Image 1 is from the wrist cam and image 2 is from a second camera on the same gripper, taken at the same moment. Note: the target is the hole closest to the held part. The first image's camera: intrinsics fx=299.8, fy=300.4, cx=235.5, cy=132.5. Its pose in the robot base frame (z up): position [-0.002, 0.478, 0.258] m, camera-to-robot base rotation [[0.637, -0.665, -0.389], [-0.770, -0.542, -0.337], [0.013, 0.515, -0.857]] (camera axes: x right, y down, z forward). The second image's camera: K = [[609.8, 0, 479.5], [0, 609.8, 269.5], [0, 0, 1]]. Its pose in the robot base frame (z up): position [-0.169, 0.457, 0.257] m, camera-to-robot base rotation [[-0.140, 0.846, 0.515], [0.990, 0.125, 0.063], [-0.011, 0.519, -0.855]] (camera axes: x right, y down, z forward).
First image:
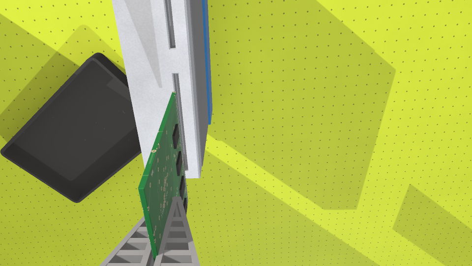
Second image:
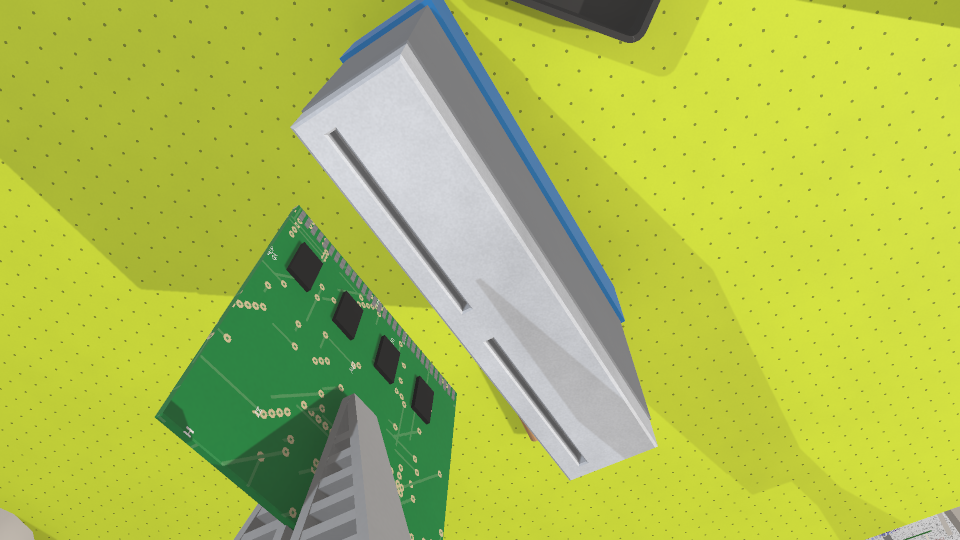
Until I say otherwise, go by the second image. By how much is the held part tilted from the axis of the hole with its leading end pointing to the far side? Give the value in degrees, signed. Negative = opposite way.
-1
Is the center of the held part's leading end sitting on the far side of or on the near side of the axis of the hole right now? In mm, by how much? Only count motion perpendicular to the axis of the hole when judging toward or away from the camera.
6 mm to the far side
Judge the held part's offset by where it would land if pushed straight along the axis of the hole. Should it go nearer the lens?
Yes
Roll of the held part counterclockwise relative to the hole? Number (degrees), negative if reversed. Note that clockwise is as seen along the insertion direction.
0
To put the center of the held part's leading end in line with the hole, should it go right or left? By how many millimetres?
0 mm
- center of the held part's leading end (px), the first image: [181, 151]
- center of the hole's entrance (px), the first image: [181, 127]
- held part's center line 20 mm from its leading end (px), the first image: [175, 178]
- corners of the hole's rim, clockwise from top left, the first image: [173, 74], [178, 74], [188, 171], [183, 171]
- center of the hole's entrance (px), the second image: [404, 229]
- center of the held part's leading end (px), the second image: [382, 308]
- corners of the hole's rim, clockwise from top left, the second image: [327, 135], [335, 130], [470, 308], [462, 312]
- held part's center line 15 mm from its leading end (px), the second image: [371, 348]
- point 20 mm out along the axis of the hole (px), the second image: [395, 266]
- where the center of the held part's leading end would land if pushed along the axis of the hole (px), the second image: [398, 246]
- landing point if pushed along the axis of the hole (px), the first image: [188, 121]
